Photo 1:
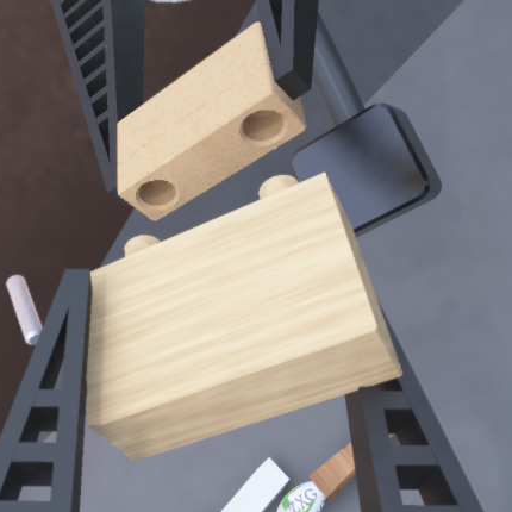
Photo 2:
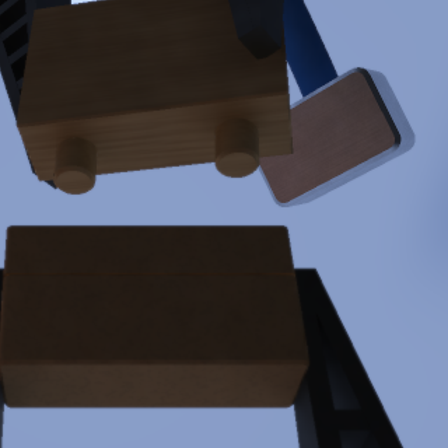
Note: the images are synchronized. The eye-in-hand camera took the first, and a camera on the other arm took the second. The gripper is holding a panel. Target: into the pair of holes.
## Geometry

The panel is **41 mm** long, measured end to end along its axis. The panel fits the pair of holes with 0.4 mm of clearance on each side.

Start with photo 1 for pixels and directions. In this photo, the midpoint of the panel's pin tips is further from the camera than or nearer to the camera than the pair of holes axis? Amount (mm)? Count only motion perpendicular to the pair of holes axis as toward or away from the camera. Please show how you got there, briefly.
Photo 1: leading end at (208, 218), pair of holes at (208, 163)
Photo 2: leading end at (154, 174), pair of holes at (145, 250)
Let g be the gap along the axis, d the offset away from photo 1's camera, and s the offset to the right in photo 1
s ≈ -1.0 mm
In photo 1 it looks 10.3 mm out along the axis: 0.7 g + 0.72 d = 10.3
In photo 2 it looks 2.1 mm across the axis (right is positive): -0.49 d + 0.87 s = 2.1
Solving: g = 20.9 mm, d = -6.1 mm
=> 6.1 mm nearer
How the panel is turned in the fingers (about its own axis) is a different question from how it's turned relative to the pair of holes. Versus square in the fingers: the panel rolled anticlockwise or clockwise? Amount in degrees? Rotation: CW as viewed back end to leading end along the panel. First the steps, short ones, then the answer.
Across its leading end, its midline runs from (127, 252) to (297, 180)
Square in the fingers, that would run from (115, 224) to (301, 211)
So it's rolled about 28° anticlockwise
=> 28 degrees anticlockwise
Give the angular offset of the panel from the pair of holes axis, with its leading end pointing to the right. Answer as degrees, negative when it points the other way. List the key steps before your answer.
Leading end at (208, 218)
30 mm back along its center line: (232, 346)
If it were straight, that would be at (222, 351)
The difference has a component of 10.3 px to the right
At about 6.02 px/mm, that's 10.3 / 6.02 = 1.7 mm
Its back end leans asin(1.7 / 30) = 3° that way, so its leading end points to the left
=> -3
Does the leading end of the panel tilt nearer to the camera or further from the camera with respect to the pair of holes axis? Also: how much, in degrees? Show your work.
If it were straight, the panel would be seen about 48° from end-on
It's seen about 46° from end-on
Its back end leans 48 - 46 = 2° nearer to the camera, so its leading end points further from the camera
=> 2 degrees further
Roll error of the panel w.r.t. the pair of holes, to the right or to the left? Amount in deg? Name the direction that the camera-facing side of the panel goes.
13 degrees right
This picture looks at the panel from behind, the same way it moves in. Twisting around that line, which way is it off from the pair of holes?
Clockwise.
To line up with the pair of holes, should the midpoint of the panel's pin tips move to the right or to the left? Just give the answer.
Right
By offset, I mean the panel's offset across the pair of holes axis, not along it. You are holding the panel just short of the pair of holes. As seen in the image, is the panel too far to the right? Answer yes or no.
No
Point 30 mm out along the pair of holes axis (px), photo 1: (219, 273)
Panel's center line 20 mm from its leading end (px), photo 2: (156, 94)
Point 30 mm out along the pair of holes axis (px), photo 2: (139, 114)
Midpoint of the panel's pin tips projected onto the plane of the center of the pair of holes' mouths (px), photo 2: (159, 272)
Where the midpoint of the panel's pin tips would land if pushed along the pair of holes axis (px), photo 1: (201, 142)
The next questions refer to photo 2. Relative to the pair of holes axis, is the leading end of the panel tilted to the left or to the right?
Left
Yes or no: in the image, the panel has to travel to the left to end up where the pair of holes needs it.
Yes
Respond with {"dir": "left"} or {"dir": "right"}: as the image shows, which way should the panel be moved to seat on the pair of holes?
{"dir": "left"}
